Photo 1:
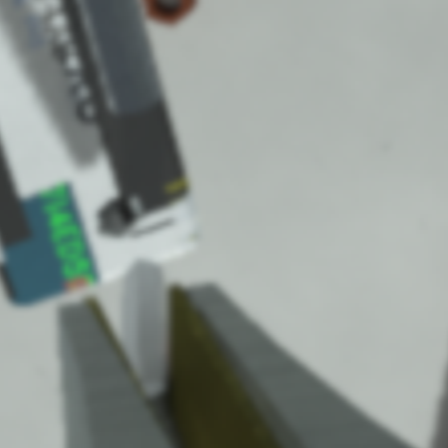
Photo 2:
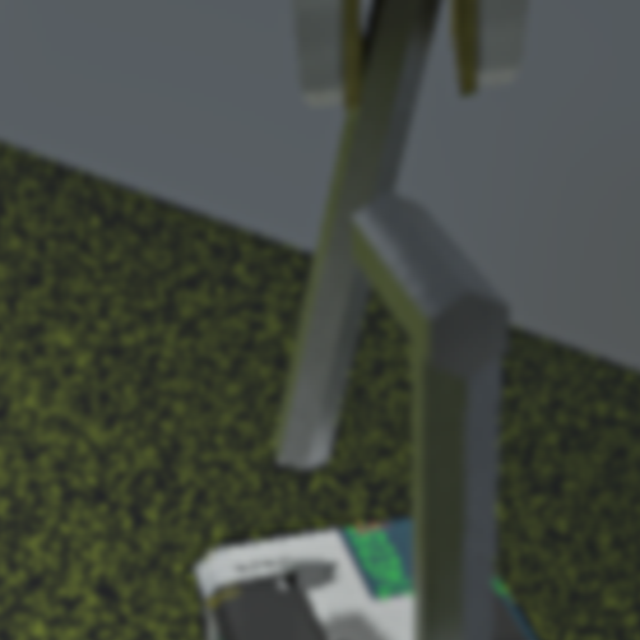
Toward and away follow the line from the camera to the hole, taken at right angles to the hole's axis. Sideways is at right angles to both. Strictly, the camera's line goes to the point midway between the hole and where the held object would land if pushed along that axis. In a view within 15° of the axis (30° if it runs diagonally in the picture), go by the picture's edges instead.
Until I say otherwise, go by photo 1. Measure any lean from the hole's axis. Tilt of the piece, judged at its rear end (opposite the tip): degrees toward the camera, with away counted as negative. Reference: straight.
16°

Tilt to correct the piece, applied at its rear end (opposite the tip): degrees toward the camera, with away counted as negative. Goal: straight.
-16°

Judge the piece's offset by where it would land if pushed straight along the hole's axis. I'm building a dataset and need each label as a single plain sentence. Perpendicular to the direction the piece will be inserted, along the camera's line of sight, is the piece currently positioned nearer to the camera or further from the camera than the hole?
It is positioned further from the camera.

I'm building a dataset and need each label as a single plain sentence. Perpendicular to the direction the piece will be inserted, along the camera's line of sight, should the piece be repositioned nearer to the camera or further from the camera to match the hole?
It should be repositioned nearer to the camera.

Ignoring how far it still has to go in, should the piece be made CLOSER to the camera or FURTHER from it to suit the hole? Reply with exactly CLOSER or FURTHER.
CLOSER

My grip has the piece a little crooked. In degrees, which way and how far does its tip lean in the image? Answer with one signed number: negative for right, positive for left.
-7°
